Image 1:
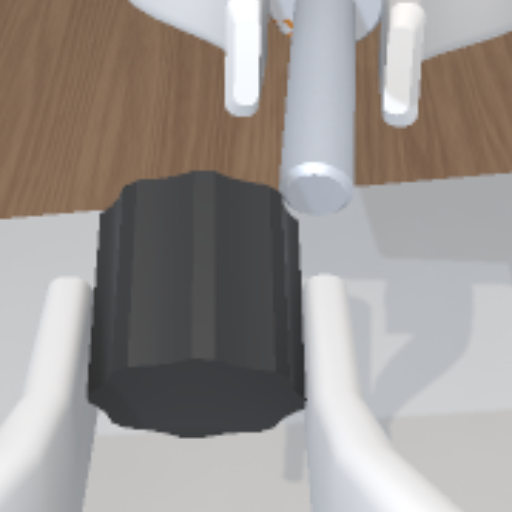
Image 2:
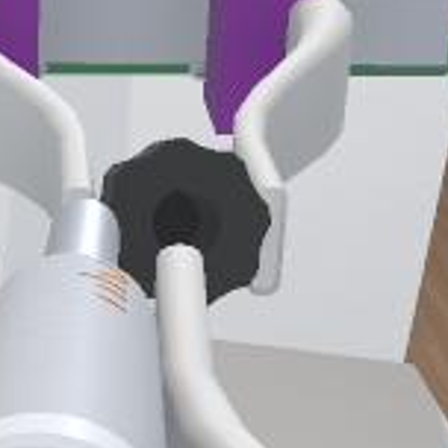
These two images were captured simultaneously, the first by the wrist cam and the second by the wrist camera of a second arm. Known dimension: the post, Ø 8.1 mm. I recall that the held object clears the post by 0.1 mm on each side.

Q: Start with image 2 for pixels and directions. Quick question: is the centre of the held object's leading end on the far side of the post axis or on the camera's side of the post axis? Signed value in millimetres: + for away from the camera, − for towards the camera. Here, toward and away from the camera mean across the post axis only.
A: +0.6
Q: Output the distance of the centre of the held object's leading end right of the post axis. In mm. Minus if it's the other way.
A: +12.2
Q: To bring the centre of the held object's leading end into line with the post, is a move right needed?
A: No
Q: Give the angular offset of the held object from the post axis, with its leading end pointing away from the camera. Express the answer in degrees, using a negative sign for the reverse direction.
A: -13.6
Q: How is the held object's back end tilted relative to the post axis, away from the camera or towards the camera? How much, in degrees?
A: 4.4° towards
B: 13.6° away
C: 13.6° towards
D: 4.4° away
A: B
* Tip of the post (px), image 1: [316, 195]
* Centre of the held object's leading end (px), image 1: [198, 219]
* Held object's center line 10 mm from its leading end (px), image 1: [197, 309]
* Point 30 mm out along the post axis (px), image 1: [303, 453]
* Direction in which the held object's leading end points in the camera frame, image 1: [0.01, -0.76, 0.64]
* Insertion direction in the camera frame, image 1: [0.12, -0.59, 0.80]
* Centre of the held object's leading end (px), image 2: [186, 223]
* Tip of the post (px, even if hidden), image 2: [85, 230]
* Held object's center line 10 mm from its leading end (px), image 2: [175, 220]
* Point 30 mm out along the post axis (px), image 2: [93, 171]
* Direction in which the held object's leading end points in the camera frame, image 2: [0.07, -0.19, -0.98]
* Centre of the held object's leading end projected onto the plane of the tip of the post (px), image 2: [188, 234]
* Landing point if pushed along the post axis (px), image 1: [203, 189]
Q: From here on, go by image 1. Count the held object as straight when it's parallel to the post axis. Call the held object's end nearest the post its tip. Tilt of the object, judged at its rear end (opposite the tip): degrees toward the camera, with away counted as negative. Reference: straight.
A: -13.4°
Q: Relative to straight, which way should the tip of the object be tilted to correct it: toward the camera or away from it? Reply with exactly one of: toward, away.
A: away
